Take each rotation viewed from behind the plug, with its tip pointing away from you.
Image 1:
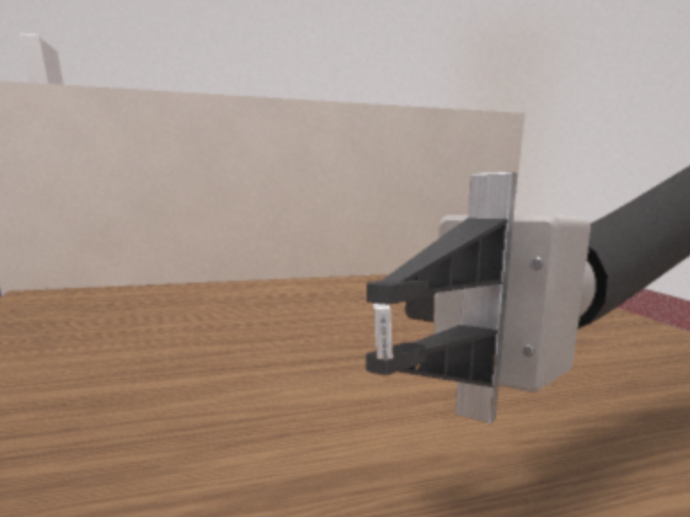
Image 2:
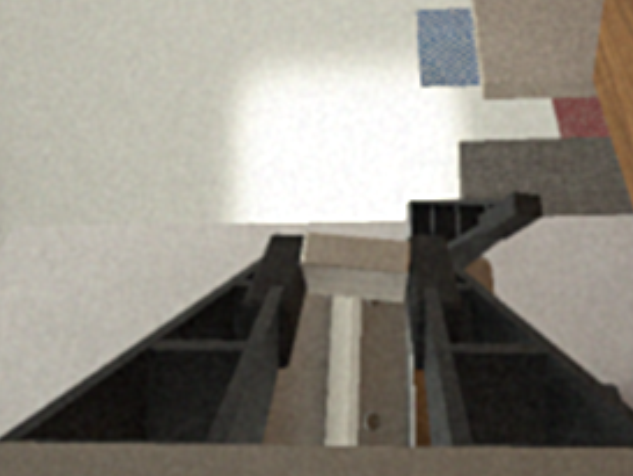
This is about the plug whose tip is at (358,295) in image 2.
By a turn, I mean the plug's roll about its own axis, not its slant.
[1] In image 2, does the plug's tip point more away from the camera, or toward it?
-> Away
